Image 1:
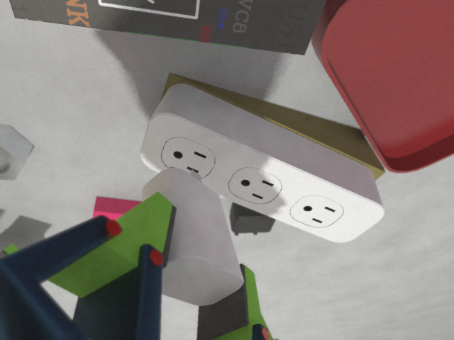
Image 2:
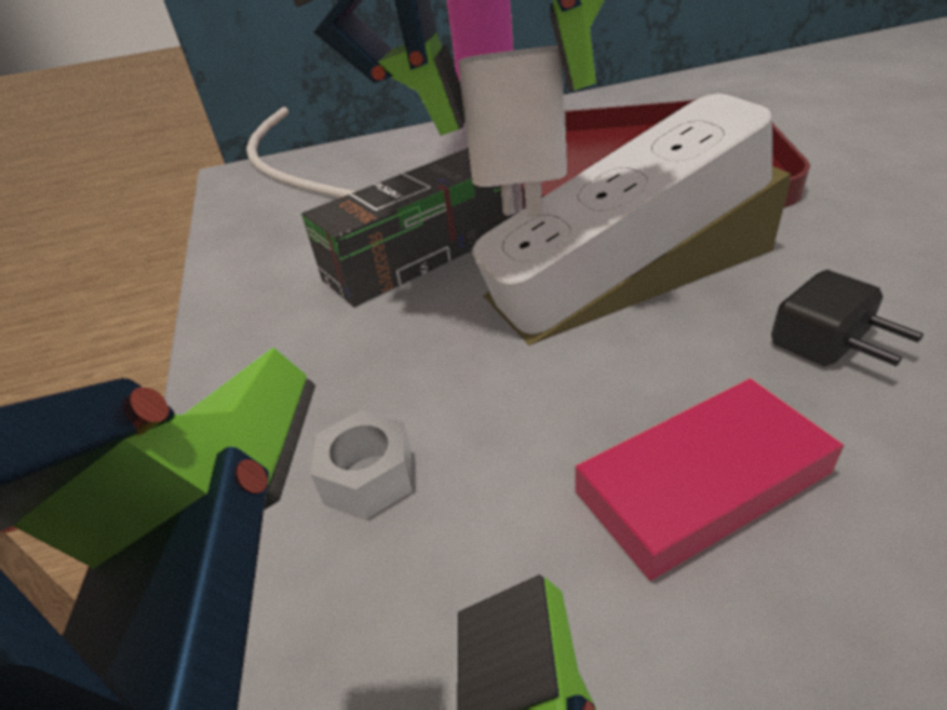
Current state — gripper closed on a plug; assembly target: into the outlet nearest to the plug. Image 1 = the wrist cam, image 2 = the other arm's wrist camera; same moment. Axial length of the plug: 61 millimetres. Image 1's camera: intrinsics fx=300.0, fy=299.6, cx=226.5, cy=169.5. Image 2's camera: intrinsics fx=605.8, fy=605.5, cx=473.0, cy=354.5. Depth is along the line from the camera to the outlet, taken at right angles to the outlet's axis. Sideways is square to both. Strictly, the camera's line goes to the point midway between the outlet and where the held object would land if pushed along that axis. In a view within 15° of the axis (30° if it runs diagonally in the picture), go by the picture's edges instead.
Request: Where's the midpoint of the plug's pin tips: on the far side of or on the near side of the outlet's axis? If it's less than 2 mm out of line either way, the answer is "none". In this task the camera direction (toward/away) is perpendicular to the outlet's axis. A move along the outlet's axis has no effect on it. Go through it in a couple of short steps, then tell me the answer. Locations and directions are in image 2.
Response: Image 2: tip at [522, 212], outlet at [535, 237]
Image 1: tip at [179, 175], outlet at [187, 159]
Let g be the gap along the axis, d the offset away from image 2's camera, and s the offset to the right in image 2
s ≈ -1.4 mm
In image 2 it looks 12.0 mm out along the axis: 0.81 g + 0.59 d = 12.0
In image 1 it looks 9.3 mm out along the axis: 0.68 g - 0.68 d + 0.27 s = 9.3
Solving: g = 14.6 mm, d = 0.3 mm
Answer: none

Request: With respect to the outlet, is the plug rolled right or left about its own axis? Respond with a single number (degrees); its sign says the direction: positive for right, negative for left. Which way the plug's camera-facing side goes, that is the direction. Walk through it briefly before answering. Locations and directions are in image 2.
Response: Across its tip, its midline runs from [503, 214] to [542, 210]
Matched to the outlet, that would run from [505, 216] to [539, 208]
So it's rolled about 29° left
Answer: -29

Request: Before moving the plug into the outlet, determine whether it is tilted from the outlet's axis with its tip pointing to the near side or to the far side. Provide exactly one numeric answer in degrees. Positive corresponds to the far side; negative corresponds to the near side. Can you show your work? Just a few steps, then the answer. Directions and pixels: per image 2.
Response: If it were straight, the plug would be seen about 57° from end-on
It's seen about 72° from end-on
Its rear end leans 72 - 57 = 15° to the far side, so its tip points to the near side
Answer: -15

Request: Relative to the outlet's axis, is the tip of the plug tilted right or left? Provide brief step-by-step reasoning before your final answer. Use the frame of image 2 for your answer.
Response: Tip at [522, 212]
50 mm back along its center line: [512, 85]
If it were straight, that would be at [483, 104]
The difference has a component of 34.5 px right
At about 2.7 px/mm, that's 34.5 / 2.7 = 12.8 mm
Its rear end leans asin(12.8 / 50) = 15° that way, so its tip points left
Answer: left
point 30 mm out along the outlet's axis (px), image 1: [173, 198]
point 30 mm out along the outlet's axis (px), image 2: [515, 181]
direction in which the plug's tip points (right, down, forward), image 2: [0.12, 0.86, 0.50]
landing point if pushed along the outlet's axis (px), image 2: [532, 238]
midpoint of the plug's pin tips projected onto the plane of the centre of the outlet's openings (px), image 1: [186, 157]
